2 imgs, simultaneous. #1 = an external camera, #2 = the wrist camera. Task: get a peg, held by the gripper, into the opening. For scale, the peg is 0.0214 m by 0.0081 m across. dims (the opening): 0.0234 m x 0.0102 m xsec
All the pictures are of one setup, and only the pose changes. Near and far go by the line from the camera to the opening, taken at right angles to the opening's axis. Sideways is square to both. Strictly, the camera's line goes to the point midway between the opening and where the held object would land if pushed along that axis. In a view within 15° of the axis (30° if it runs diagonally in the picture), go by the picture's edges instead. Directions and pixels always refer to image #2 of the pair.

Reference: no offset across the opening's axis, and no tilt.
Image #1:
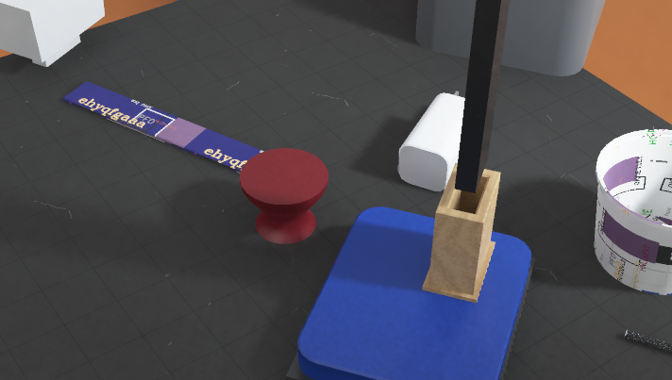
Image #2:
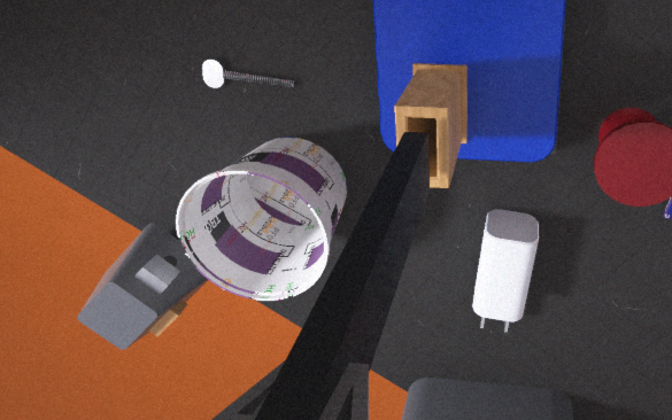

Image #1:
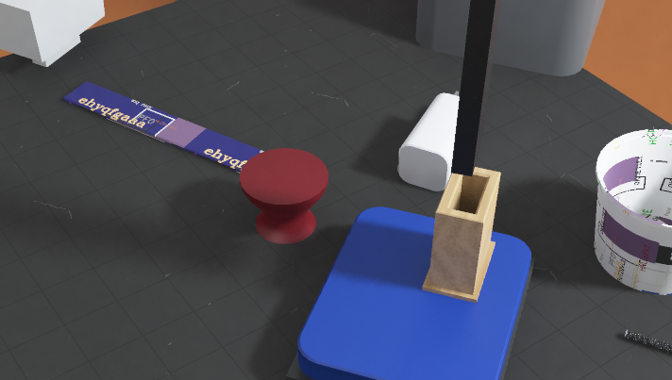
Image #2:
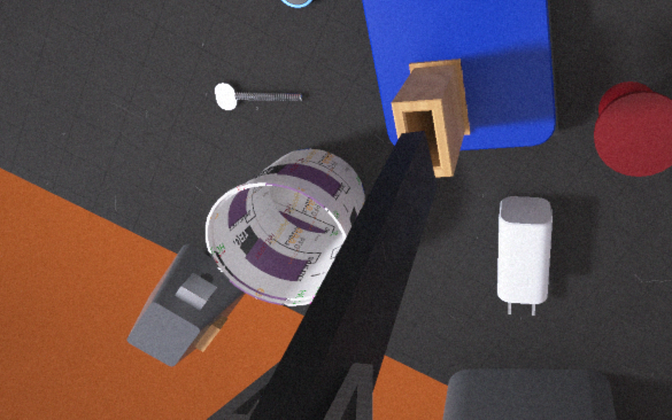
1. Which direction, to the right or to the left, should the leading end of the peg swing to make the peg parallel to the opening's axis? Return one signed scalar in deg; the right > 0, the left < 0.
0
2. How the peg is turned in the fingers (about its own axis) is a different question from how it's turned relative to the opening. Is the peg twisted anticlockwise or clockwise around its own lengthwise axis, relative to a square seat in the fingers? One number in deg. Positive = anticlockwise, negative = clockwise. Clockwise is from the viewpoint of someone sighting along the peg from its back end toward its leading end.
10

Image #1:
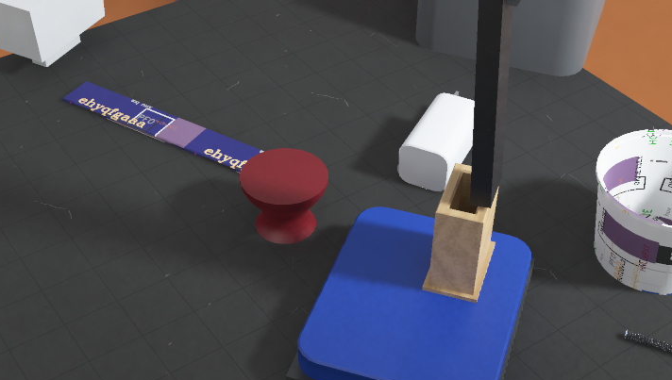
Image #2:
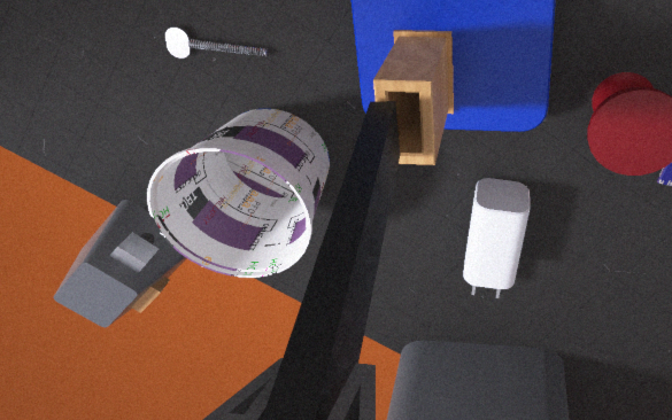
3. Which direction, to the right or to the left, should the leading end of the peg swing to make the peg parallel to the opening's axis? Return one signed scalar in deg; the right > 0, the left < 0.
5
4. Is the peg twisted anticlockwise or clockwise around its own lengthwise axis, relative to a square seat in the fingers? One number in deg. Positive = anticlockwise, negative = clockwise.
0

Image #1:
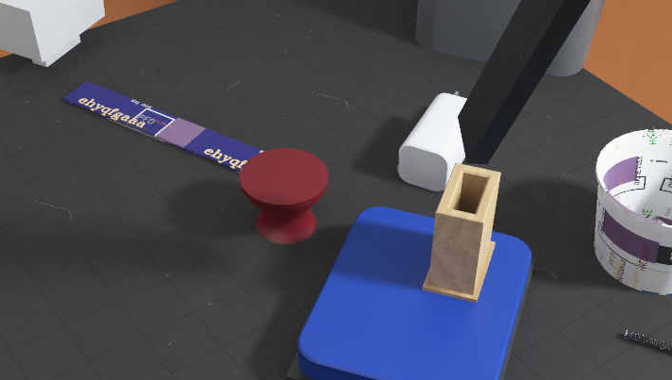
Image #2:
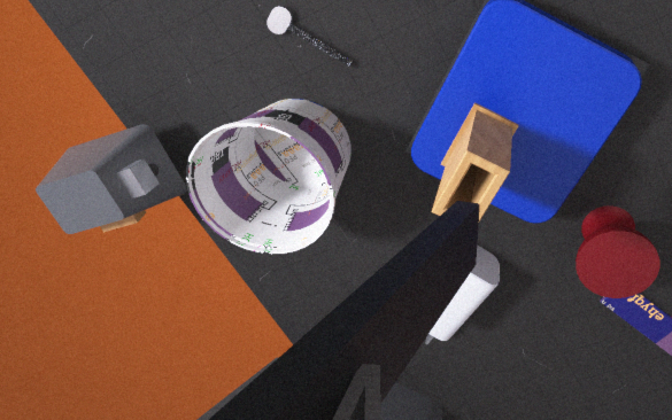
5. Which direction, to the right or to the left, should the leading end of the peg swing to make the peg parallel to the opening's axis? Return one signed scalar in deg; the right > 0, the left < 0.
-13
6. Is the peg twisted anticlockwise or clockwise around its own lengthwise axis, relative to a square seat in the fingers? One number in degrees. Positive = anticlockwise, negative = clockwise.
-2

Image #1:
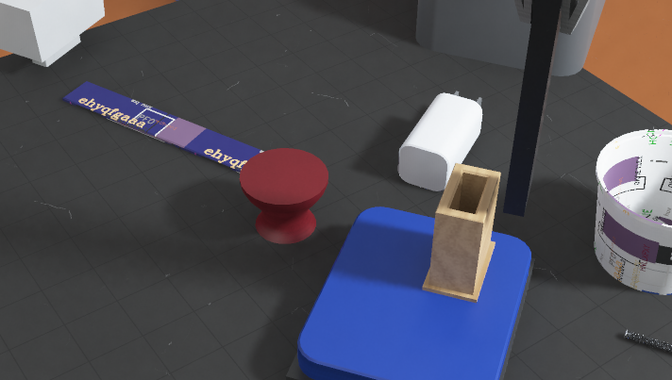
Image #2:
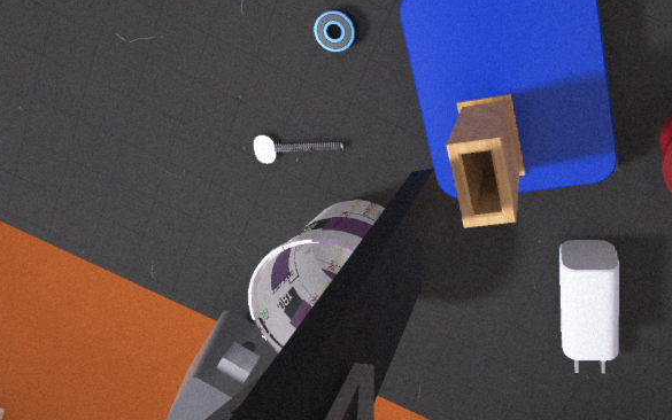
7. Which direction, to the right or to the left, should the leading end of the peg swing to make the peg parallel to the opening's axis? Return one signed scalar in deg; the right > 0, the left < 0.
-3
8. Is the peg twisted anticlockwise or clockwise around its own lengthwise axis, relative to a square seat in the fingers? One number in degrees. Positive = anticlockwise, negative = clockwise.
13

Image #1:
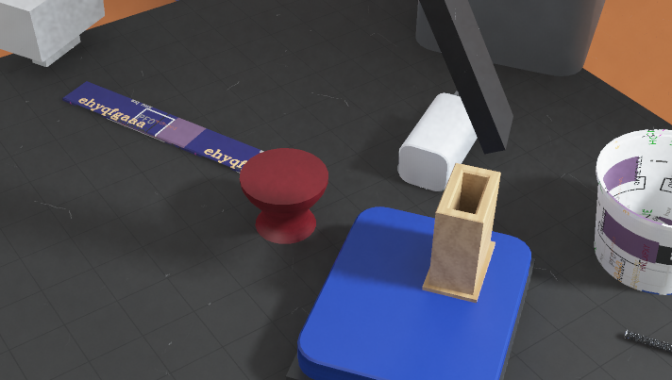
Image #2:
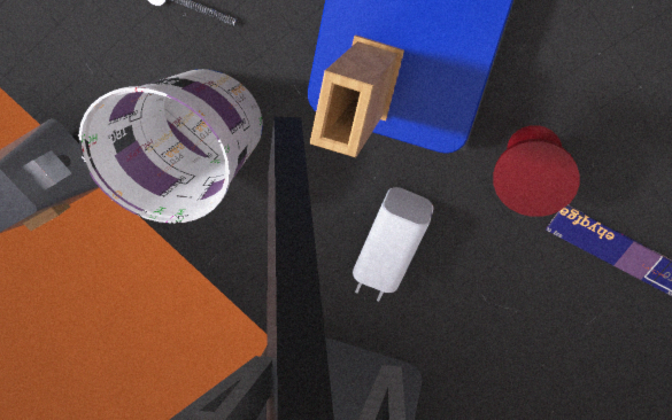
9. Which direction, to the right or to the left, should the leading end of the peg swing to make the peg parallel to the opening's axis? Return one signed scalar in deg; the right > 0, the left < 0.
22
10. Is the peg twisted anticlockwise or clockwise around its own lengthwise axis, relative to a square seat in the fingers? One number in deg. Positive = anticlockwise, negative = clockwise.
-14
